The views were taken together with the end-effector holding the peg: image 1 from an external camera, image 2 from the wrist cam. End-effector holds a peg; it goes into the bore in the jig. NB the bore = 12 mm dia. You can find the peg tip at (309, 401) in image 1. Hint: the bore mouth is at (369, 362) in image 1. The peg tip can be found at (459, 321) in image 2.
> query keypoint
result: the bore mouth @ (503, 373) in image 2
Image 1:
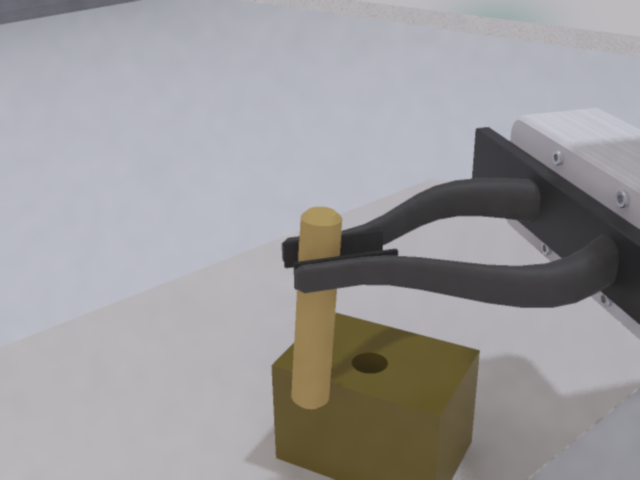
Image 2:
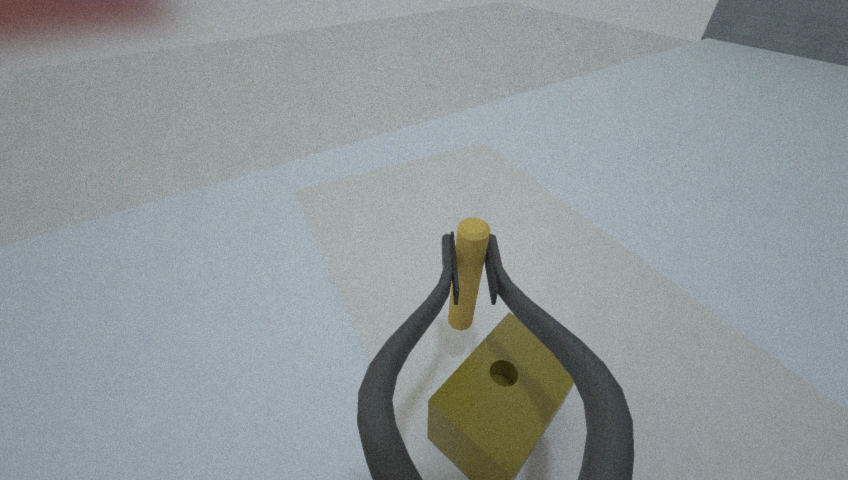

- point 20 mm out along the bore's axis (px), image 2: (511, 346)
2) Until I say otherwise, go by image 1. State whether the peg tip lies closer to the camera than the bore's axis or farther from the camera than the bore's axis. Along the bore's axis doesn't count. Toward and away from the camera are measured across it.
closer
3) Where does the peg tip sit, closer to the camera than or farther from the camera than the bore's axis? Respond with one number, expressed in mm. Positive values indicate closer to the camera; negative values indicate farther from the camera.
23.0
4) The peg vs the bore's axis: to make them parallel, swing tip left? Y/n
no
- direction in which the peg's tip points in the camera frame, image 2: [-0.01, 0.69, 0.72]
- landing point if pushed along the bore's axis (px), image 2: (459, 324)
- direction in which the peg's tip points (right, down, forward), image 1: [-0.06, 0.91, 0.42]
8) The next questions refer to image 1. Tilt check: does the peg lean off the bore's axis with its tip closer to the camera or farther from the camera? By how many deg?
closer, 2°
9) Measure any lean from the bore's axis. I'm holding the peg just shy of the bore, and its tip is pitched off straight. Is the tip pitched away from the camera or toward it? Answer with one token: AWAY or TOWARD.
TOWARD
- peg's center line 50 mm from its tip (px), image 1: (319, 252)
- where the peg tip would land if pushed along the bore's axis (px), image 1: (310, 406)
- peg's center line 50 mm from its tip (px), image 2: (470, 248)
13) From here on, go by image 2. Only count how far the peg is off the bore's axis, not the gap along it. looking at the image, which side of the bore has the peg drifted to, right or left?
left
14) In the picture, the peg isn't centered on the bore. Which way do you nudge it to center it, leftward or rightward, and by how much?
Rightward, 22.8 mm
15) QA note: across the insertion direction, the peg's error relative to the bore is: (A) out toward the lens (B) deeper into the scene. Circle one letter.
B
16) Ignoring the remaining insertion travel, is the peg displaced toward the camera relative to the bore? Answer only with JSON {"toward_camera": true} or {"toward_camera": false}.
{"toward_camera": false}
